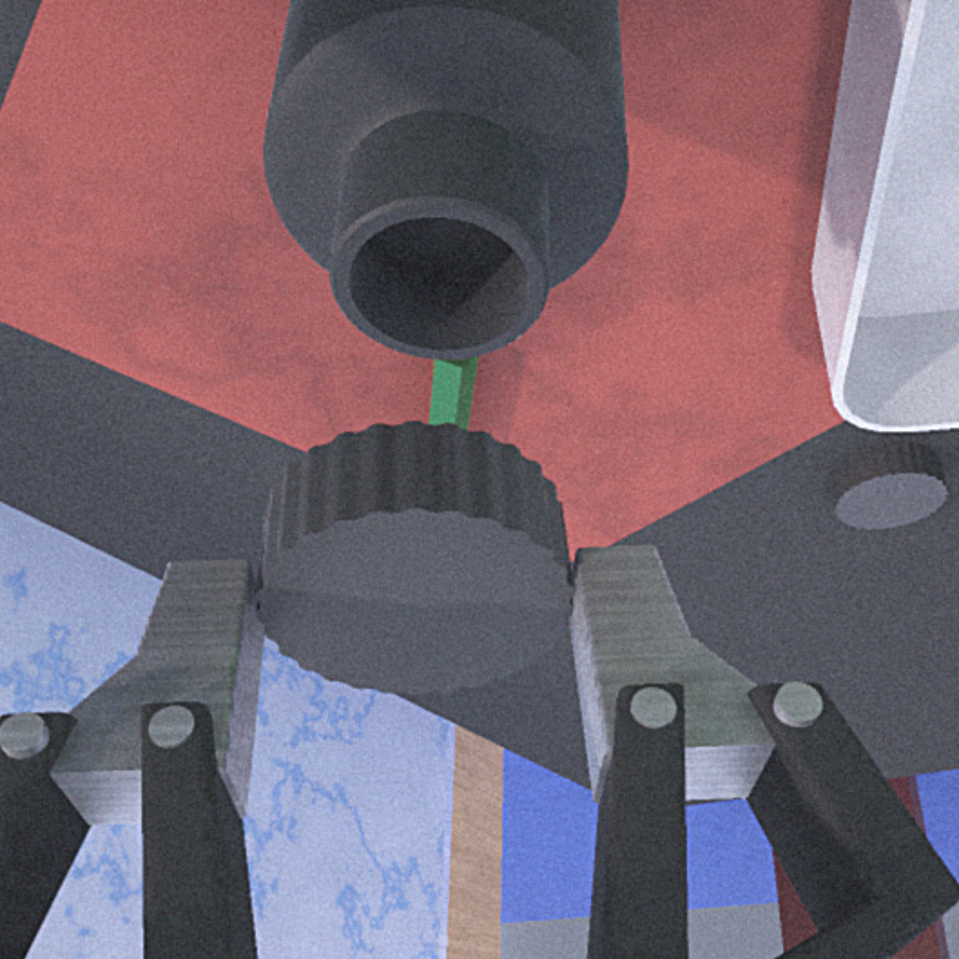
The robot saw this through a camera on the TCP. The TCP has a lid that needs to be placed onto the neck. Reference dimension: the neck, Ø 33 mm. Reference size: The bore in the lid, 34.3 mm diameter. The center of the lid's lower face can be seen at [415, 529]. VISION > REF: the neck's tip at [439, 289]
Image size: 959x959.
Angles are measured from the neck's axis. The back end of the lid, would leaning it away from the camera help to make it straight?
Yes

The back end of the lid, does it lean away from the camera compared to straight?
No

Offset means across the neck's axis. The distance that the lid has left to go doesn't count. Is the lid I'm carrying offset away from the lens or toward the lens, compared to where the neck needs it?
It's offset away from the lens.

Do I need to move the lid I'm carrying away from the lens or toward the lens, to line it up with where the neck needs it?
I need to move it toward the lens.

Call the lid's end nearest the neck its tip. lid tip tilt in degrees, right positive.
-4

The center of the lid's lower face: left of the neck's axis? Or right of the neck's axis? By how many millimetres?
1.1 mm left

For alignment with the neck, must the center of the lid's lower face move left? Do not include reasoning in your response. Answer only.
No

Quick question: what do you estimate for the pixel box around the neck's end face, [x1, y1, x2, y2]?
[334, 203, 544, 359]

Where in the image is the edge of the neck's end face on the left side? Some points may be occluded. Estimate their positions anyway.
[333, 280]

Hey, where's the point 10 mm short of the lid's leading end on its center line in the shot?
[416, 590]

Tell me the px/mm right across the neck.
6.7

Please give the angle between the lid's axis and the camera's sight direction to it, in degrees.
50

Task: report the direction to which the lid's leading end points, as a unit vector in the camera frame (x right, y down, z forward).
[-0.04, -0.80, 0.60]

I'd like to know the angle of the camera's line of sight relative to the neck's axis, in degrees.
46

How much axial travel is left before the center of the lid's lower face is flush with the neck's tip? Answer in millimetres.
41.0 mm

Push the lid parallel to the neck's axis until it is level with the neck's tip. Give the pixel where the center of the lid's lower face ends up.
[431, 296]

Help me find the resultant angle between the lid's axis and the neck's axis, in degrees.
10
